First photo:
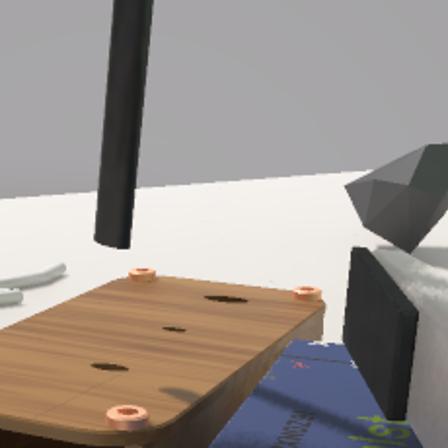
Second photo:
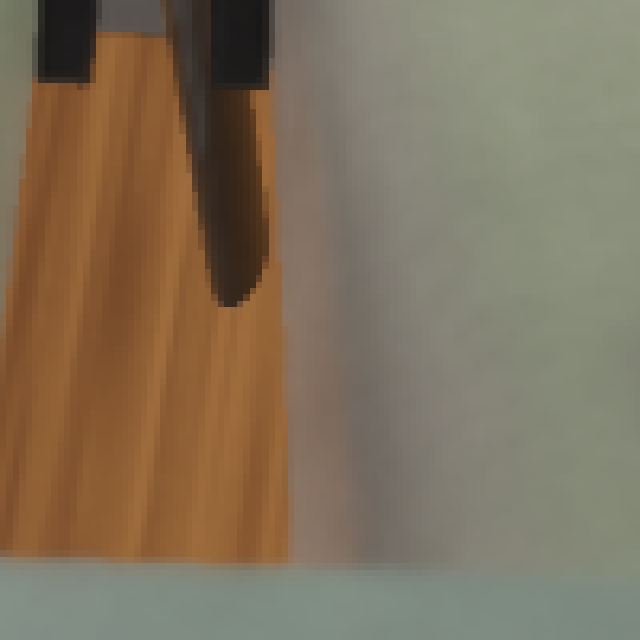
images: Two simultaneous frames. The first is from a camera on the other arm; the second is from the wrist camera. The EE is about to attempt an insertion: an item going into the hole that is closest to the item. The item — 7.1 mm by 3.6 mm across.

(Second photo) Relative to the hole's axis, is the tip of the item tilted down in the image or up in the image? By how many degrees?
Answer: 7 degrees down
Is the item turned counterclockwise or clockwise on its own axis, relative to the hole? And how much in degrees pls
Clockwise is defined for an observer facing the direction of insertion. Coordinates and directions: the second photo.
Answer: 4 degrees clockwise
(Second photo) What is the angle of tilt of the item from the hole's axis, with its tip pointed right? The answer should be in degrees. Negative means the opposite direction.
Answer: -7
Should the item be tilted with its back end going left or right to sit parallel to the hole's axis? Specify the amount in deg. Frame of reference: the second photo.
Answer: 7 degrees left
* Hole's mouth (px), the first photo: x=109, y=367
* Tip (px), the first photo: x=111, y=243
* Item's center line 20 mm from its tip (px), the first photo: x=121, y=130
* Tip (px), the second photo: x=238, y=253
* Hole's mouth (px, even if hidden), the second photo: x=317, y=333
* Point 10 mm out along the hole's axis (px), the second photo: x=293, y=295
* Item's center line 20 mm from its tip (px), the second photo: x=218, y=117
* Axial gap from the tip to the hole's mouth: 21.8 mm
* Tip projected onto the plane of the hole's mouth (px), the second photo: x=295, y=340
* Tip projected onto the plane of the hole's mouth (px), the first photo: x=110, y=364
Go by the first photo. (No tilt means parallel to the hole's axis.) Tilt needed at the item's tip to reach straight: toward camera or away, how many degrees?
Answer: Toward, 9°
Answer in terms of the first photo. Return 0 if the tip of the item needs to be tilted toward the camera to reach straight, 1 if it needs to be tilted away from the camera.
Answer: 0
